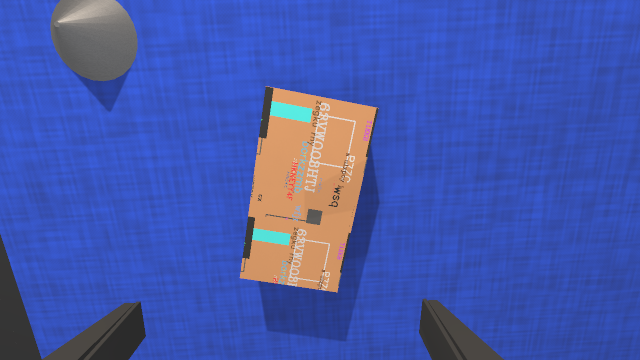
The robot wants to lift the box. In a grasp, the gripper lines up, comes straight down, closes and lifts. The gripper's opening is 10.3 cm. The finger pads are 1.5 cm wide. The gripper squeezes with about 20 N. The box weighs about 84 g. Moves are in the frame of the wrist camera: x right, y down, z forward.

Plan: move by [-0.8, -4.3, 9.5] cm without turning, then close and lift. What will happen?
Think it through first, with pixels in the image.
Open fingertips: [215, 192] and [362, 192]
Their height above the table: 1.7 cm
Way in: clear.
The fingers overlap it by 2.4 cm from their tips.
Width at the pads: 6.8 cm
Once gripped, the pads press on it about 10° from head-on.
Weight: about 84 g
Center of mass: [305, 189], 0.3 cm horizontally from the middle of where it's gripped
The pads can hold that.
Answer: It's held firmly, and lifts cleanly.

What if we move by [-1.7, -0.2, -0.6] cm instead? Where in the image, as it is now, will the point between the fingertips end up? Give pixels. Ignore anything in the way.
[233, 319]

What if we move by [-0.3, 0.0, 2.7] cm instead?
[283, 289]

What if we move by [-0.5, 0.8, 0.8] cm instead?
[274, 328]

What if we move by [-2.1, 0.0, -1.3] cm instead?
[216, 335]

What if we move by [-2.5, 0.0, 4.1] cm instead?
[246, 279]

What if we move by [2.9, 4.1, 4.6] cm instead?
[350, 353]

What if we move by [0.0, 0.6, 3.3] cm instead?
[292, 297]
